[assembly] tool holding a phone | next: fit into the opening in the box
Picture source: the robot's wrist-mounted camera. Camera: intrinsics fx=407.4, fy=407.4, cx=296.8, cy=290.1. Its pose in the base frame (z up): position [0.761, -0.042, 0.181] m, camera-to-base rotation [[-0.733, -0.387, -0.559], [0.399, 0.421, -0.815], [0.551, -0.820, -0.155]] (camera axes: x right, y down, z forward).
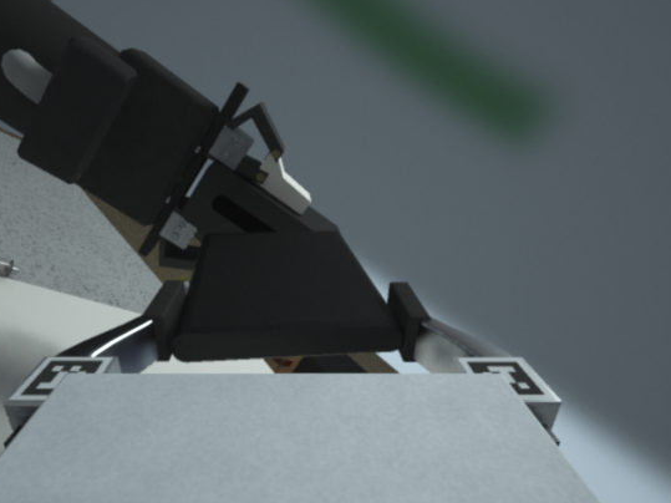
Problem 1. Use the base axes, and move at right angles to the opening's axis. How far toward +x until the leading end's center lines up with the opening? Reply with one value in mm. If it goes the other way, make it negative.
-0.1
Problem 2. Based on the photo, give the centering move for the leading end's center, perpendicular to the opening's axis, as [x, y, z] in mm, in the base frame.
[-0.1, -1.7, -8.0]
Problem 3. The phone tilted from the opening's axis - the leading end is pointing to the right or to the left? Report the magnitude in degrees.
5 degrees left
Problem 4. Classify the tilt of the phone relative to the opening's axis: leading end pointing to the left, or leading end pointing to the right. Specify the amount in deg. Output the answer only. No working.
5 degrees left
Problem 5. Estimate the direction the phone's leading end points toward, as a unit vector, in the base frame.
[-0.25, -0.96, 0.16]
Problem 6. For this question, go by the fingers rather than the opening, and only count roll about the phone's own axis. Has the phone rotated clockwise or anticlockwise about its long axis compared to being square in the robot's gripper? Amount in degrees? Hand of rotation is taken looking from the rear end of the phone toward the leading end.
0 degrees
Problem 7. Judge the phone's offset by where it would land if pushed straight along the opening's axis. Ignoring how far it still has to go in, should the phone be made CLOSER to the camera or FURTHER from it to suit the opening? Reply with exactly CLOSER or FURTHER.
FURTHER
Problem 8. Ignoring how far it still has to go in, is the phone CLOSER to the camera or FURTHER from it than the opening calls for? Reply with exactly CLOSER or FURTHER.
CLOSER
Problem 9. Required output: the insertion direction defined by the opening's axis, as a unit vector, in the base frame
[-0.33, -0.92, 0.20]
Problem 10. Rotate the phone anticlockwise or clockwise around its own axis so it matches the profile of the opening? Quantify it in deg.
35 degrees clockwise
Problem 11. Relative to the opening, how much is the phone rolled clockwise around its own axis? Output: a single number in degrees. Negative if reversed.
-35
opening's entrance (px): [266, 234]
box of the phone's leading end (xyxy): [205, 232, 337, 247]
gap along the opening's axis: 29.7 mm
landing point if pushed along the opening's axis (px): [274, 224]
